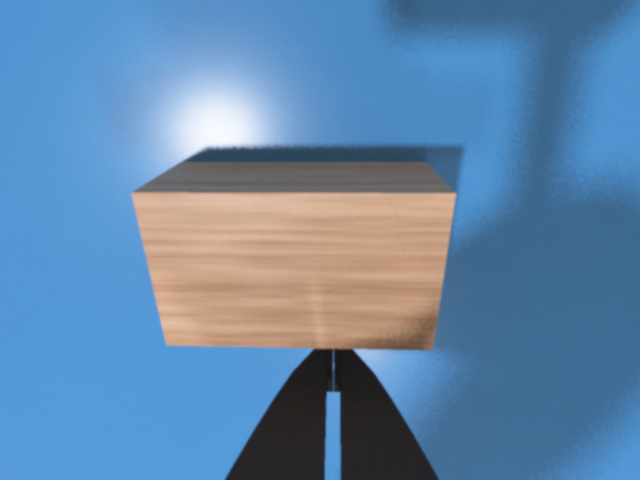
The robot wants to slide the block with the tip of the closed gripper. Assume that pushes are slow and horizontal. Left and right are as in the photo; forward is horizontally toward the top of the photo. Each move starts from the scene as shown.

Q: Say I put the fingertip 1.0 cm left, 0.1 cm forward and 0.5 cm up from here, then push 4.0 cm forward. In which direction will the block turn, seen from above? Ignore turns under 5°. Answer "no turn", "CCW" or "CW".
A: no turn

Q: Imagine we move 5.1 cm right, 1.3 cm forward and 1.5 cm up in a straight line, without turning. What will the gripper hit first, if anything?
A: Nothing

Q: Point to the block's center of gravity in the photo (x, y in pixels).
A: [299, 251]

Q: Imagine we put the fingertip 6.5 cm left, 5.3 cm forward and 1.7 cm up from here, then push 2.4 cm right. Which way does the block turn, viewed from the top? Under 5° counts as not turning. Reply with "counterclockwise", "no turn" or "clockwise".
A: no turn

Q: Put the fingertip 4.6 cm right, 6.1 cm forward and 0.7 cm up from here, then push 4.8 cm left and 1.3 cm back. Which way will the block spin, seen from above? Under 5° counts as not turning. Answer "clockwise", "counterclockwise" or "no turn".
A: no turn

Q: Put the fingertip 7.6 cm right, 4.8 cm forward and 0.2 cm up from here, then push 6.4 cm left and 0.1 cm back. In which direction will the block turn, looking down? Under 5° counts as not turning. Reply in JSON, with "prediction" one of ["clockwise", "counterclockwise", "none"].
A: {"prediction": "none"}

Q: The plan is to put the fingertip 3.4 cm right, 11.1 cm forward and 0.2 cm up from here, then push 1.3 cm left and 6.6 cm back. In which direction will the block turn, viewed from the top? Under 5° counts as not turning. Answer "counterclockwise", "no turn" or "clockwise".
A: clockwise

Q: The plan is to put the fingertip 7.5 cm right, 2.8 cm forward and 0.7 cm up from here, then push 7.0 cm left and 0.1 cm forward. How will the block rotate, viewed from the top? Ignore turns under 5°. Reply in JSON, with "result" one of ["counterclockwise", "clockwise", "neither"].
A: {"result": "clockwise"}

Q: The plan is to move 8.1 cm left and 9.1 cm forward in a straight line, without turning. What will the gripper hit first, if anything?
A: The block

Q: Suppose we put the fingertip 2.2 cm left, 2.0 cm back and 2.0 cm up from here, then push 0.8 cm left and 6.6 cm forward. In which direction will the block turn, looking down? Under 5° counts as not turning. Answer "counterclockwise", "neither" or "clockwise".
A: clockwise
